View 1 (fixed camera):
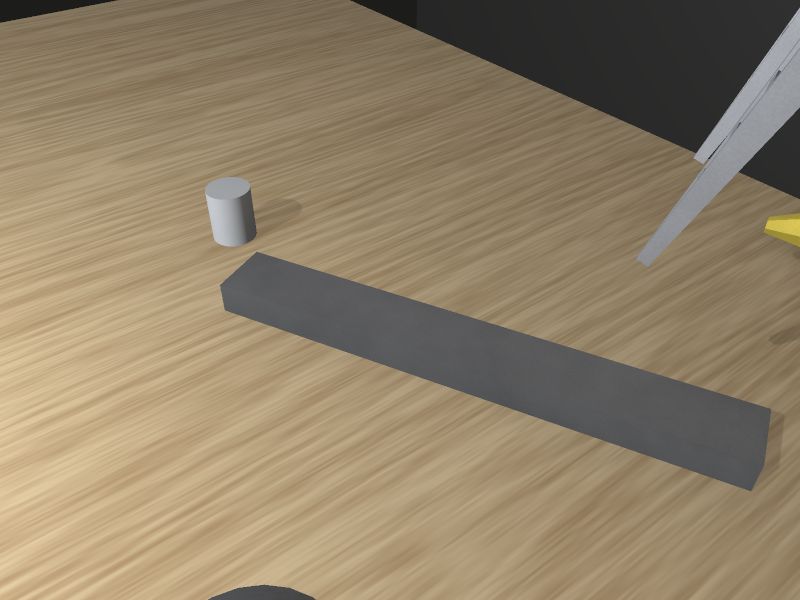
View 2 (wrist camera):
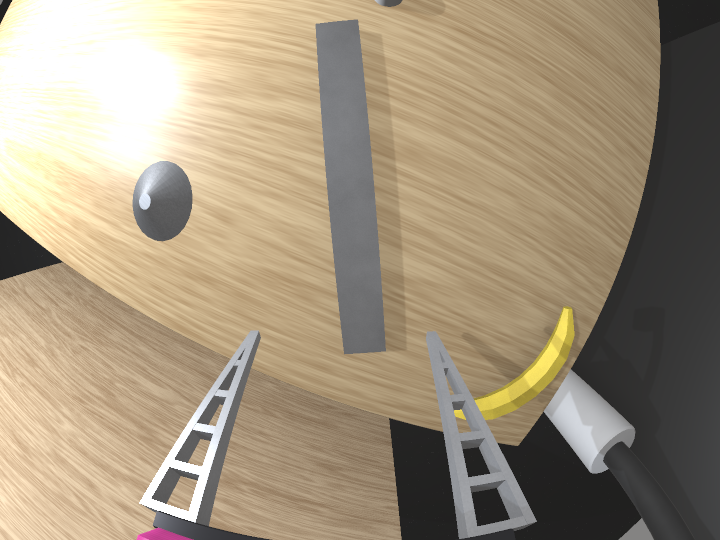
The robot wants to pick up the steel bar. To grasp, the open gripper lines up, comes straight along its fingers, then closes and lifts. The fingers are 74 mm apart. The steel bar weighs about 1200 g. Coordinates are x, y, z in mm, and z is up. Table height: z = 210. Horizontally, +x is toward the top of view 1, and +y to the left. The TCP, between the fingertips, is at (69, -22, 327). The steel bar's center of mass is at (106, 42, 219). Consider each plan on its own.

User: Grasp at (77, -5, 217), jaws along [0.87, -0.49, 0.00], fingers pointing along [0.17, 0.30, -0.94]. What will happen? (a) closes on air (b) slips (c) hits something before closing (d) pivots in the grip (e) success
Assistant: d

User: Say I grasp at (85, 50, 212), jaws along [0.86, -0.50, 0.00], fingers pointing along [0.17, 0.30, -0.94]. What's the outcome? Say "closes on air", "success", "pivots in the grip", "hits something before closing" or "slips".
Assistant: hits something before closing

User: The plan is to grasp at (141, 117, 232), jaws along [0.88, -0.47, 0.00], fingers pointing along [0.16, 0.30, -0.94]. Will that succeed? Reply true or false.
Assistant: false

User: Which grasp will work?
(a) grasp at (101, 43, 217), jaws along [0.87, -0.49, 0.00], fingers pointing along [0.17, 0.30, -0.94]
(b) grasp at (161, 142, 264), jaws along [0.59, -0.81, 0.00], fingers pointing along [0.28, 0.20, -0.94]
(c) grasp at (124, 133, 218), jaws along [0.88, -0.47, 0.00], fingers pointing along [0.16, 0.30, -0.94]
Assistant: (a)

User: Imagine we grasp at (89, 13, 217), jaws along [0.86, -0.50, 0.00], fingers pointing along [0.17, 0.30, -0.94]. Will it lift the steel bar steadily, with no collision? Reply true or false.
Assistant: false

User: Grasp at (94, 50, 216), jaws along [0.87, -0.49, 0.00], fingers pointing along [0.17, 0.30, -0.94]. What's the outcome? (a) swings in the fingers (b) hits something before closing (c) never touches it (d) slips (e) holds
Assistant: e
